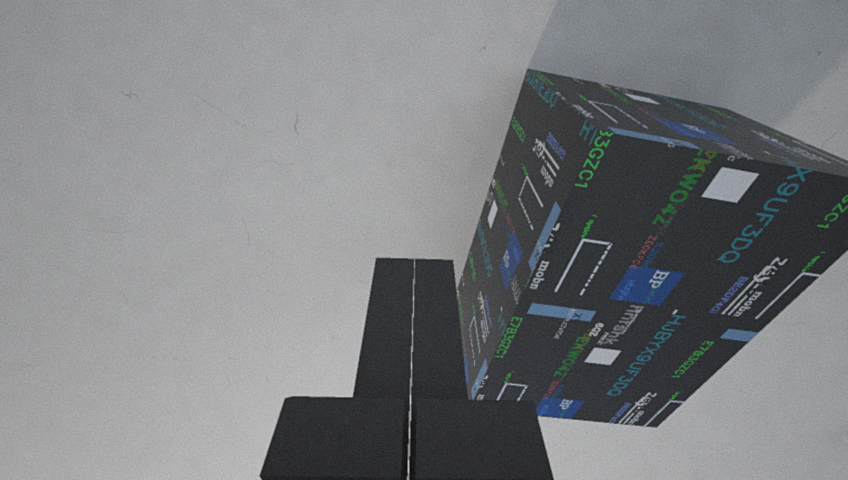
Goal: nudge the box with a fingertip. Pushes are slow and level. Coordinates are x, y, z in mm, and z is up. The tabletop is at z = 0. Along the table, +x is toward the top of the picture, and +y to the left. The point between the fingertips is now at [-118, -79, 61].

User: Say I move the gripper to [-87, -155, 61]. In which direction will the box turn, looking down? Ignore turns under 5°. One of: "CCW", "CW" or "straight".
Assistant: CW

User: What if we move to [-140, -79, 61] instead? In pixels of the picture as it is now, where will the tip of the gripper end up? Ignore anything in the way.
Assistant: [414, 333]
